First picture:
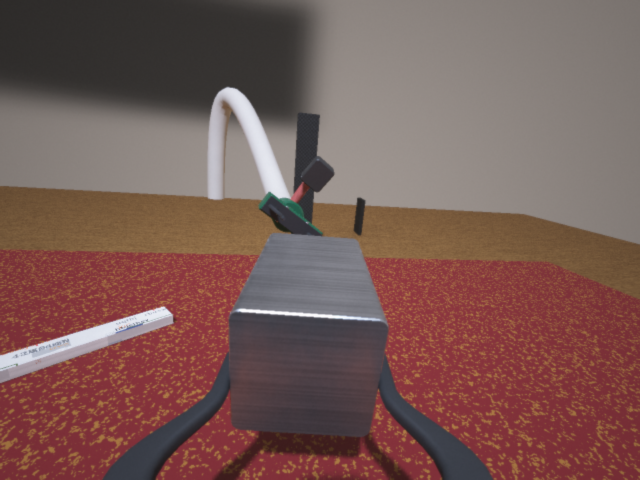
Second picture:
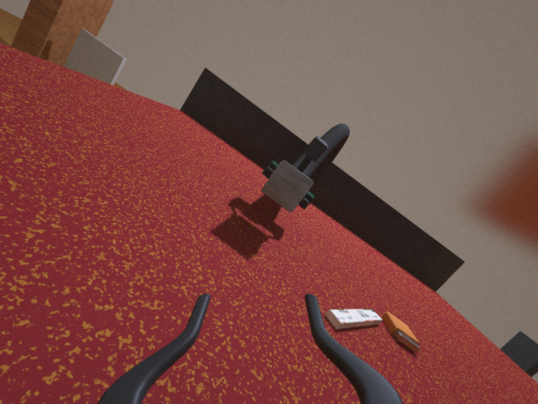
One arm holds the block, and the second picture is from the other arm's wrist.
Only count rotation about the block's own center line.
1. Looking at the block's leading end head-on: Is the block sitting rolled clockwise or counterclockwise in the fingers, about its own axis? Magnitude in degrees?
5° counterclockwise
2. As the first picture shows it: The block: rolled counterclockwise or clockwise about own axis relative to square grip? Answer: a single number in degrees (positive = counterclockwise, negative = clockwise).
-5
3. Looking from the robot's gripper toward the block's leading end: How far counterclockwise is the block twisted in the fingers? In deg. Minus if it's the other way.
-5
